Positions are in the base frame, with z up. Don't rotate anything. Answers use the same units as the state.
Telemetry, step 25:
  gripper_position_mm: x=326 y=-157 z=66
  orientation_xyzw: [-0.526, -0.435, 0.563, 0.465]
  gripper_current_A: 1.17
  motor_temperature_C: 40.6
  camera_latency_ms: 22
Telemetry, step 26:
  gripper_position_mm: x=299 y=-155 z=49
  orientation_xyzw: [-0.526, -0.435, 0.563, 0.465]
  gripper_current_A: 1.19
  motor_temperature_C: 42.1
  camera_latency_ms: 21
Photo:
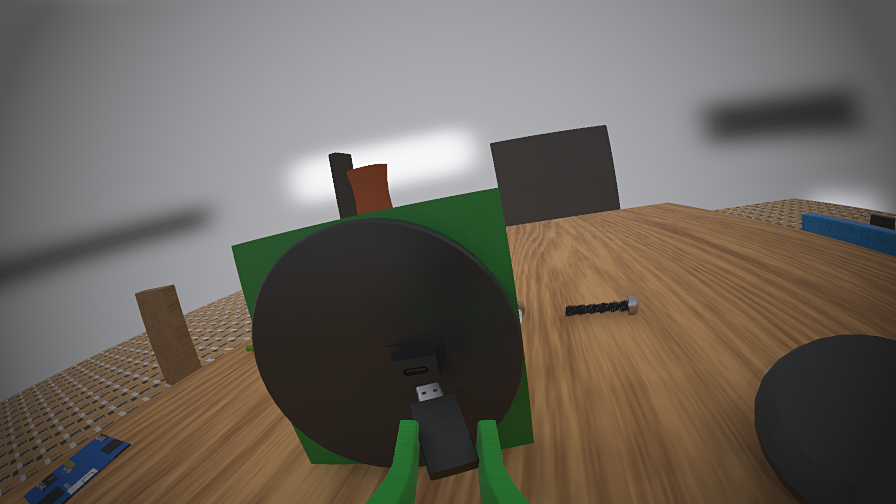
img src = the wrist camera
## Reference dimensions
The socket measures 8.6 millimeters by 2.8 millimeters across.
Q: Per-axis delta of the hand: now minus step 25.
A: x=-27 y=2 z=-17
